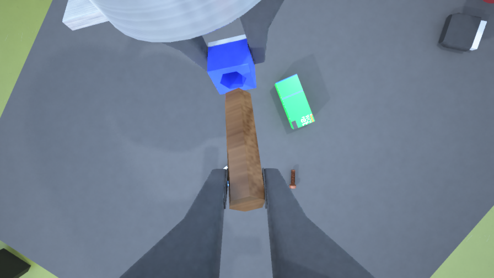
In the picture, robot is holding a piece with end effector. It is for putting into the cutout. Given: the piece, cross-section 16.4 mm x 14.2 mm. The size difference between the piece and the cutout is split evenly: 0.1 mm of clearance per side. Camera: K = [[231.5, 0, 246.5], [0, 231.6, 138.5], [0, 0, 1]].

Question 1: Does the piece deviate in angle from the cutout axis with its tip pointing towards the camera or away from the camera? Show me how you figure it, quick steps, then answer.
If it were straight, the piece would be seen about 54° from end-on
It's seen about 43° from end-on
Its rear end leans 54 - 43 = 11° towards the camera, so its tip points away from the camera
Answer: away

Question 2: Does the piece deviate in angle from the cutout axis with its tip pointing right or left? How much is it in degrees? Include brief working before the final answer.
Tip at (237, 98)
50 mm back along its center line: (244, 175)
If it were straight, that would be at (240, 184)
The difference has a component of 4.1 px right
At about 2.15 px/mm, that's 4.1 / 2.15 = 1.9 mm
Its rear end leans asin(1.9 / 50) = 2° that way, so its tip points left
Answer: left, 2°

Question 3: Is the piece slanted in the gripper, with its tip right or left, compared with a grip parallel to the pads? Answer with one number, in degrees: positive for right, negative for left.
-4

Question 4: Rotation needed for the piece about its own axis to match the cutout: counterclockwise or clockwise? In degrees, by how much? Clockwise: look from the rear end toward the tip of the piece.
clockwise, 9°
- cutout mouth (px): (233, 80)
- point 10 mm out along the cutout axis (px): (233, 94)
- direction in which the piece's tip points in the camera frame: [-0.09, -0.79, 0.60]
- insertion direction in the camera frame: [-0.05, -0.90, 0.43]
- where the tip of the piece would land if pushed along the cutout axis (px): (236, 79)
